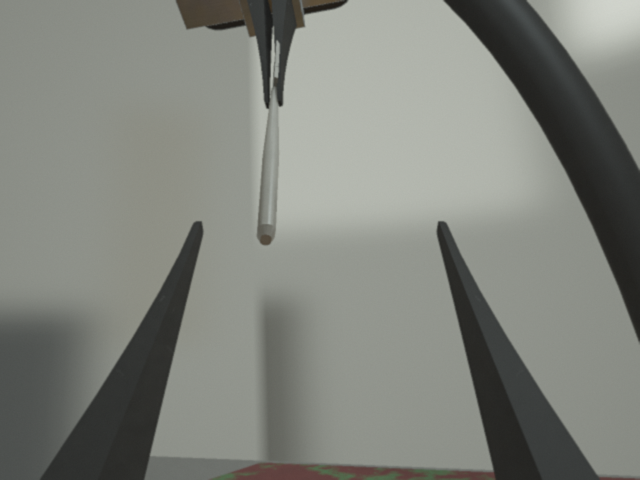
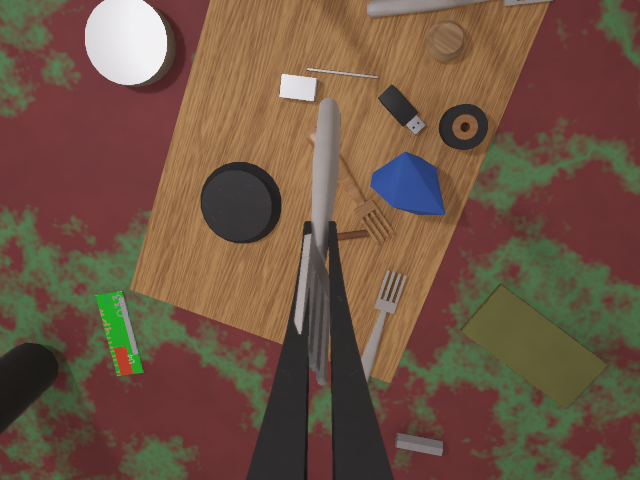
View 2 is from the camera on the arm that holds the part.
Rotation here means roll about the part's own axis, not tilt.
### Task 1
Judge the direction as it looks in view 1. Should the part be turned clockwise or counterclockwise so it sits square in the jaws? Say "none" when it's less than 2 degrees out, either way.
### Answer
Counterclockwise
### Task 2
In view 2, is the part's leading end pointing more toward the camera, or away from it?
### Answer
Away
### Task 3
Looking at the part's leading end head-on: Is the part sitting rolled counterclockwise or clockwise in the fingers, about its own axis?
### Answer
Clockwise
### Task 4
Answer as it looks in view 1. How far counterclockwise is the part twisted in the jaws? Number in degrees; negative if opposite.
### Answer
-18.7
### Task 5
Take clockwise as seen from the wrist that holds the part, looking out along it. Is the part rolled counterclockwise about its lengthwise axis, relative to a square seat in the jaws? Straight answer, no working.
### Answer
Yes
